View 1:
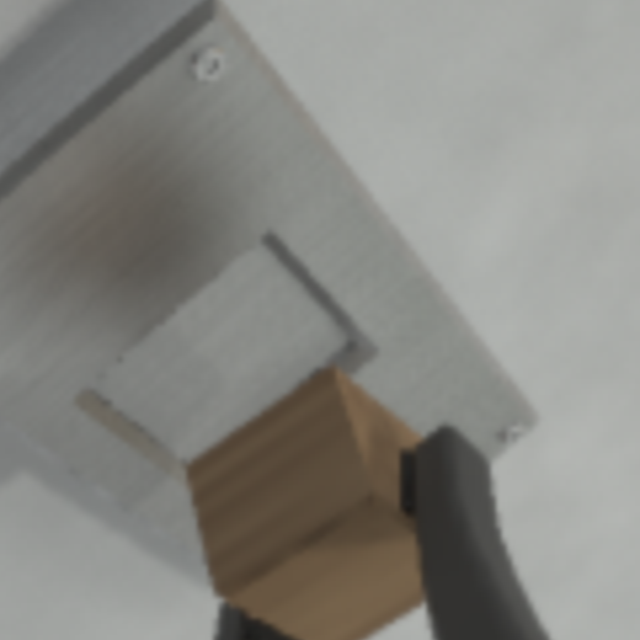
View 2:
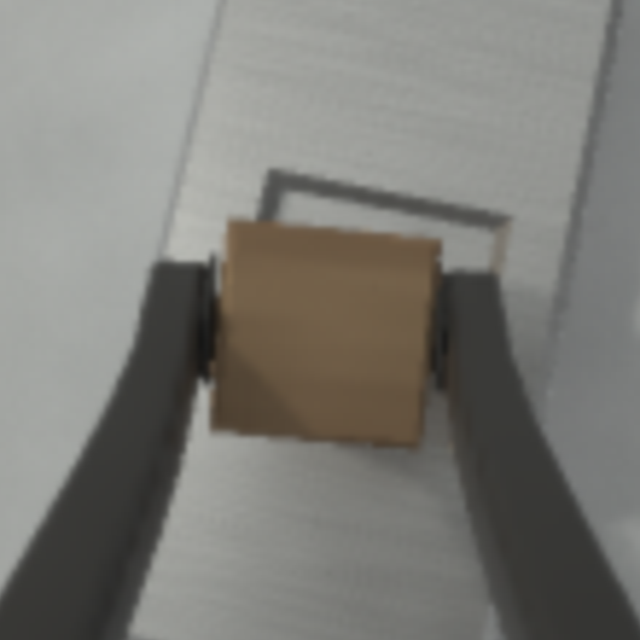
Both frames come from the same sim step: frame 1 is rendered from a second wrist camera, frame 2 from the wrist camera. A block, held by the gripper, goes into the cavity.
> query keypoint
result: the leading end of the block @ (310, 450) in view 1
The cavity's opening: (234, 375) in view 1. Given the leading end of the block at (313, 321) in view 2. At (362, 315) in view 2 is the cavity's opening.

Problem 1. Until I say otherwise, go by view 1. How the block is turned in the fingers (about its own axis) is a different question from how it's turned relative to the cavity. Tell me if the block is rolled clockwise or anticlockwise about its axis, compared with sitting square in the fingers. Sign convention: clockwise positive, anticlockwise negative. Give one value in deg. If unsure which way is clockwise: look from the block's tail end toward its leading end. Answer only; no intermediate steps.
4

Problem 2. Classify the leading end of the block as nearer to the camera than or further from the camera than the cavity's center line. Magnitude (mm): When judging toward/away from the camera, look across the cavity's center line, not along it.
nearer, 3.7 mm

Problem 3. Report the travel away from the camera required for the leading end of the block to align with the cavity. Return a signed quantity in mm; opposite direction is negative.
3.7
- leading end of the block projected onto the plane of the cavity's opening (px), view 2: (335, 335)
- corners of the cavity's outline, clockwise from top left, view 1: (91, 398), (266, 248), (364, 354), (207, 486)

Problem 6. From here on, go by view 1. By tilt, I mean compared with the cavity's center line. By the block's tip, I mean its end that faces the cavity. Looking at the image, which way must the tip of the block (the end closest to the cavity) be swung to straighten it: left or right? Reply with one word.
left

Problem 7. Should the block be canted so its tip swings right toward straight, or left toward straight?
Left
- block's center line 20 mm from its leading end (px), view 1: (350, 580)

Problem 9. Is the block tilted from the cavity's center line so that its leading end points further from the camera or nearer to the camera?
further

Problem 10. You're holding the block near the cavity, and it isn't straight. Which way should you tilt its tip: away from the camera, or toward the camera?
toward
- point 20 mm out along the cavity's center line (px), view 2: (343, 299)
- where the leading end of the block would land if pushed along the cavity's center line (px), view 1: (239, 349)
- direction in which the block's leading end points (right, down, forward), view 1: [-0.28, -0.70, 0.65]
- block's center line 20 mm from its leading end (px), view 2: (325, 335)
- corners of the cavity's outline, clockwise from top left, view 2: (278, 185), (495, 227), (450, 448), (230, 401)

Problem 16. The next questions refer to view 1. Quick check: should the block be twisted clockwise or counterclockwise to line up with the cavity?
clockwise

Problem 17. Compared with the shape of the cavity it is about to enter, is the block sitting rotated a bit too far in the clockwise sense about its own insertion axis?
No

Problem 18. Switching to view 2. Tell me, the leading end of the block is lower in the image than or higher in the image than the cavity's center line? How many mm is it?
lower, 2.6 mm

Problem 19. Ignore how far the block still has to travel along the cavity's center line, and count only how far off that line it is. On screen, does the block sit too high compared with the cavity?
No
